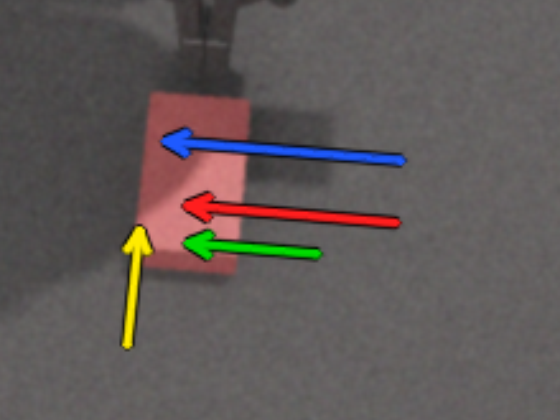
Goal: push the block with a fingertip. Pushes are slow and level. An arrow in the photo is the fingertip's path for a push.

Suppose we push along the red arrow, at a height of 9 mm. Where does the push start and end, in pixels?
From [396, 222] to [188, 205]

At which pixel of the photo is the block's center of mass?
[193, 182]

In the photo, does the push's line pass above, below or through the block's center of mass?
Below it

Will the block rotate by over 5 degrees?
Yes
